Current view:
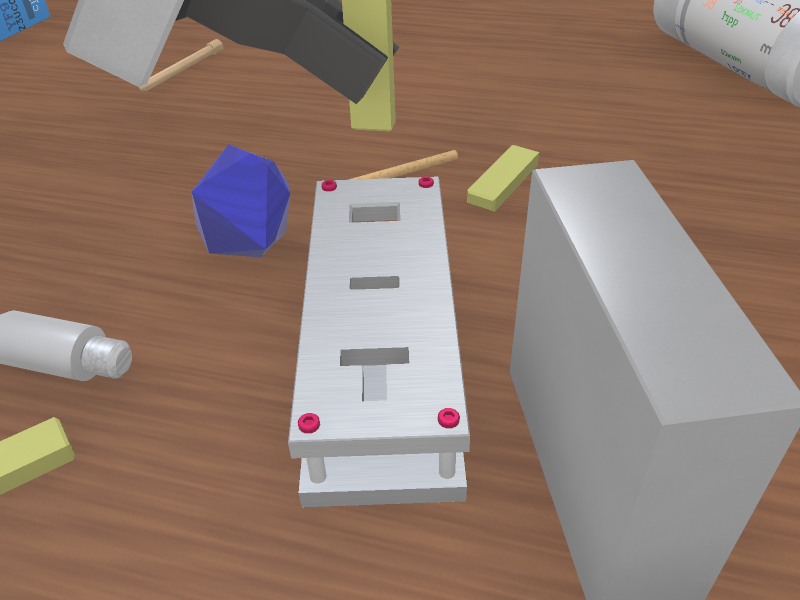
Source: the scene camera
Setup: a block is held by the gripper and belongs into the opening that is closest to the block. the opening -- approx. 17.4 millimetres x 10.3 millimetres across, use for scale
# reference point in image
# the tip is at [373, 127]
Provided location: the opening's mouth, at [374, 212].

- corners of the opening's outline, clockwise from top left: [352, 205], [397, 203], [397, 219], [351, 220]
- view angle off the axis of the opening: 55°
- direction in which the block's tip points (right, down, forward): [0.03, 0.81, 0.58]
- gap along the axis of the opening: 34.5 mm
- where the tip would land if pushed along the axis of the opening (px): [378, 208]
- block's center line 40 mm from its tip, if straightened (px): [367, 13]
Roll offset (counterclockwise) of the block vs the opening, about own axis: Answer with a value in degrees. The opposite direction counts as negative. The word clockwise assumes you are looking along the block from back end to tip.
-13
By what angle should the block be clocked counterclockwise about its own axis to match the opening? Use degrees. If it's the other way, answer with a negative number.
+13
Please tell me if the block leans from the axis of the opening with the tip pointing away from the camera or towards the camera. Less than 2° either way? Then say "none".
towards
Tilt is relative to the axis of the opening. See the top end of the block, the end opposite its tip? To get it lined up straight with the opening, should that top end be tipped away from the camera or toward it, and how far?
Toward the camera, 7 degrees.
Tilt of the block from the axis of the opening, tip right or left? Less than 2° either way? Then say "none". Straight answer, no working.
none
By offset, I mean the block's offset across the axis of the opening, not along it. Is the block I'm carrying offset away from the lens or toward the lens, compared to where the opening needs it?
It's offset away from the lens.
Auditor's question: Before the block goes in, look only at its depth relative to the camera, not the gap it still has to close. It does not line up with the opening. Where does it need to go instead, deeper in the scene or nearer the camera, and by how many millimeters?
Nearer the camera, 2.5 mm
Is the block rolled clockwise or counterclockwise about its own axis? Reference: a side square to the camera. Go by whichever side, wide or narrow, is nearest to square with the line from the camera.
clockwise
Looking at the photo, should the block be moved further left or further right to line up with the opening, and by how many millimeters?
Further left, 1.5 mm
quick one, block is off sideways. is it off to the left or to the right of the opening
to the right
